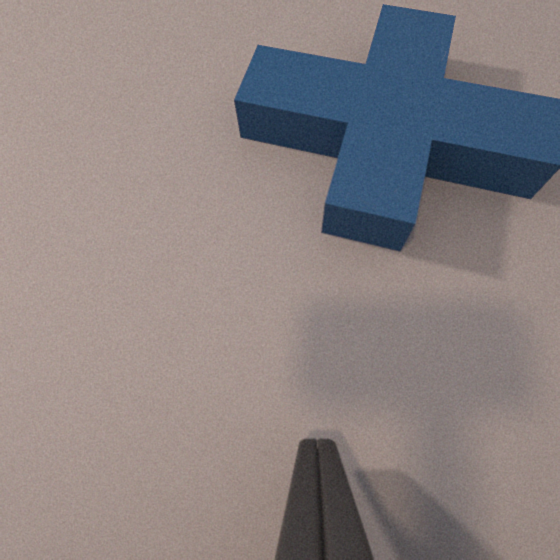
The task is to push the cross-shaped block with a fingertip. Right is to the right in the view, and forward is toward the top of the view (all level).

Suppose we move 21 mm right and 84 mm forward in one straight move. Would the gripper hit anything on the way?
Yes

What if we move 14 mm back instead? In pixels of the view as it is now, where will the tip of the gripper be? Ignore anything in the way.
[319, 510]

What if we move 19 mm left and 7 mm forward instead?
[234, 412]
